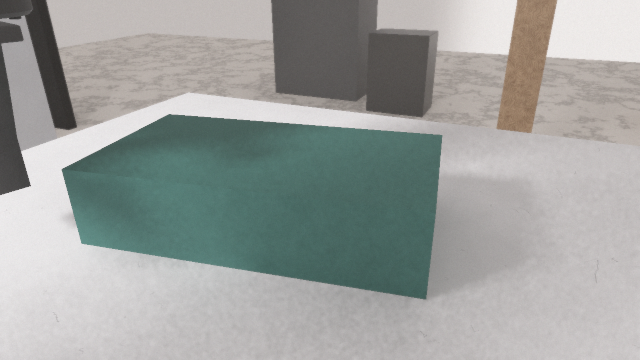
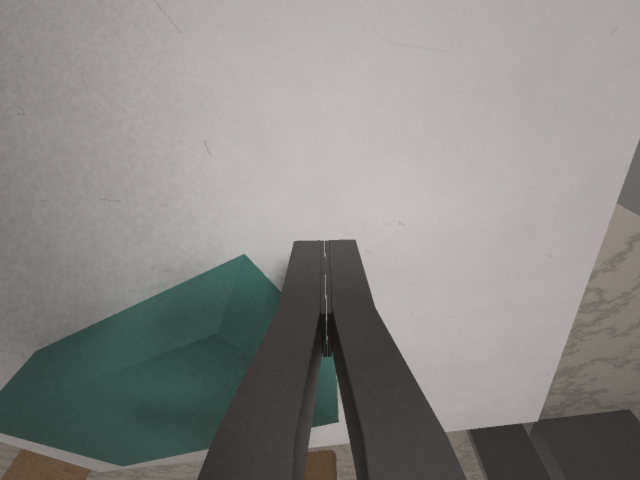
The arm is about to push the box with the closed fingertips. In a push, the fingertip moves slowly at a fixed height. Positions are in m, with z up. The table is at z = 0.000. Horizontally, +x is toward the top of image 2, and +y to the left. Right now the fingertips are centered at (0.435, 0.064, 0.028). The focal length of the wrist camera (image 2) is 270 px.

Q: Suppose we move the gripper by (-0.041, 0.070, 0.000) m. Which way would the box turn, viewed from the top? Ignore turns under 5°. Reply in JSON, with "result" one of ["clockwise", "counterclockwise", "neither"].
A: {"result": "counterclockwise"}
